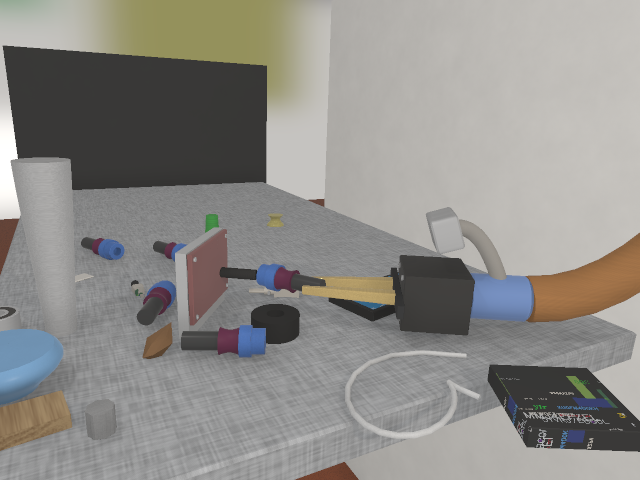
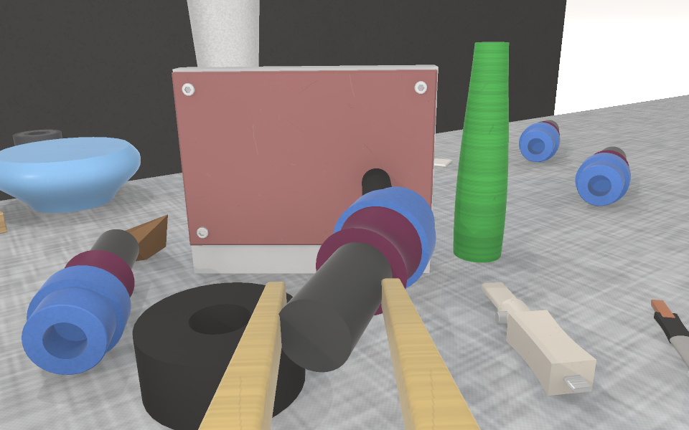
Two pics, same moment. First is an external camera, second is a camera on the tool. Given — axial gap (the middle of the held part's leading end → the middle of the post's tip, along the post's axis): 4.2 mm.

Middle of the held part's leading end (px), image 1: [262, 274]
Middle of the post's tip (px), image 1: [256, 274]
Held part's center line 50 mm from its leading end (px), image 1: [307, 284]
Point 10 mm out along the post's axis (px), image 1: [266, 275]
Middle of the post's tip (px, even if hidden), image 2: [379, 213]
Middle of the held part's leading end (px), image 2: [398, 221]
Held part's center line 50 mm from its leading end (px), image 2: [340, 299]
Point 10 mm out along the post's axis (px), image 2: [381, 225]
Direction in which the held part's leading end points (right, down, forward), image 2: [0.33, -0.32, 0.89]
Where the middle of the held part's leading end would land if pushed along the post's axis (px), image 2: [397, 216]
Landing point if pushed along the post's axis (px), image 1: [257, 274]
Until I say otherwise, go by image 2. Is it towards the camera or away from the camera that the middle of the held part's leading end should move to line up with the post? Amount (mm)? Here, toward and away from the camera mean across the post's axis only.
Towards, 2 mm
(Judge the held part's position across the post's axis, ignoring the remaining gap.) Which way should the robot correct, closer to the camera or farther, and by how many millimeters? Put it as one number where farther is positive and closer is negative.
-2 mm
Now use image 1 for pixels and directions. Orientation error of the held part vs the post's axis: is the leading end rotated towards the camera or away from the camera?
Away
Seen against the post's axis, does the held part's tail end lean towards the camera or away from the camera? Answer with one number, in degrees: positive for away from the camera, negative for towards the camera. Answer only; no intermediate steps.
-17
